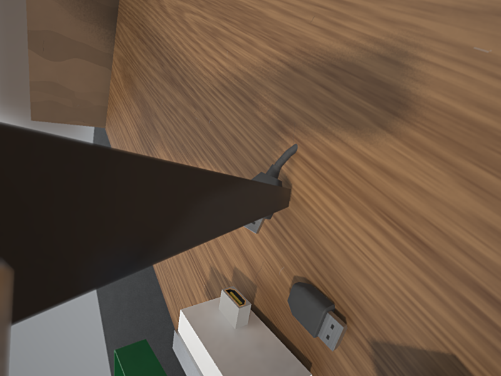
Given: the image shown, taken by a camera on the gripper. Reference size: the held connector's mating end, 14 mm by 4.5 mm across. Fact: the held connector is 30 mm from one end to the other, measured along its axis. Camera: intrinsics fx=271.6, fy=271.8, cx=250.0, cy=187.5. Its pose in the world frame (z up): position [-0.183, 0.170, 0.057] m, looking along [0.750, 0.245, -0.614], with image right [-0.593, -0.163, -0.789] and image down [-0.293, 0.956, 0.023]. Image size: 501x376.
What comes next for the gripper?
Tilt the held connector's tail end 16° left and 13° toward the camera, pivoting on its leading end. Turn it 18° clockwise, as seen from its tail end. Move the held connector 1.3 mm away from the camera. Then guide it straight in.
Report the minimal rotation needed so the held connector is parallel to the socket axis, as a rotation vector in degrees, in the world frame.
[-20, 0, 1]
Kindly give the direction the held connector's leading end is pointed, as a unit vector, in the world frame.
[0.01, 0.94, 0.34]
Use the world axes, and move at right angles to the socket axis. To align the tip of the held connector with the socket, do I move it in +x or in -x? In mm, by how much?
0.7 mm +x
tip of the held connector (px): (247, 227)
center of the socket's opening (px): (236, 296)
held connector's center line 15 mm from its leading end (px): (259, 201)
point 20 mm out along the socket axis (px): (241, 265)
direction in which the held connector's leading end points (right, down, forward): [-0.43, 0.90, 0.03]
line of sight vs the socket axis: 54°
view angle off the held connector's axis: 81°
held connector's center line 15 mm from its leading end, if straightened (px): (251, 200)
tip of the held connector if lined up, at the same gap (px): (248, 226)
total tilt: 20°
